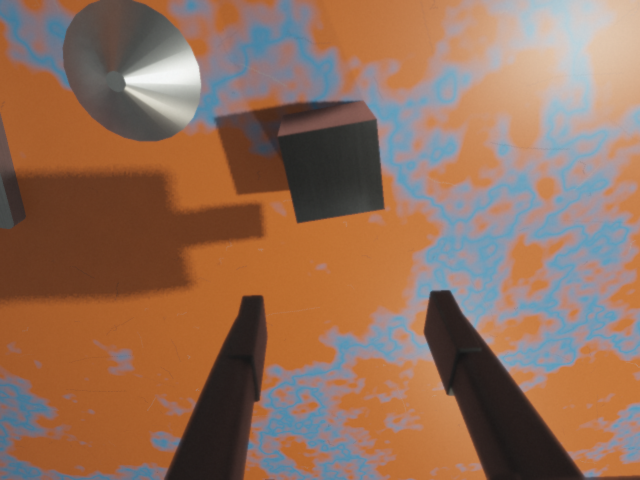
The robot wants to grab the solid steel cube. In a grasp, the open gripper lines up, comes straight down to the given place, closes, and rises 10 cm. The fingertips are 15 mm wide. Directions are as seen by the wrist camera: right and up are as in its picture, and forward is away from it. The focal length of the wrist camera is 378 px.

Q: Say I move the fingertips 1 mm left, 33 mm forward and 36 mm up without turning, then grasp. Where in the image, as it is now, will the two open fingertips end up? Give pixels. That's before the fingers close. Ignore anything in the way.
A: [274, 209] and [399, 206]

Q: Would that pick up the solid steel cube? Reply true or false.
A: true

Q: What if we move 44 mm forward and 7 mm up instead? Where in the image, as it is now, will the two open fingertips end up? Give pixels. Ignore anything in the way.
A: [280, 278] and [397, 275]

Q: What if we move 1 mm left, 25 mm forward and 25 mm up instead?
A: [271, 237] and [404, 234]
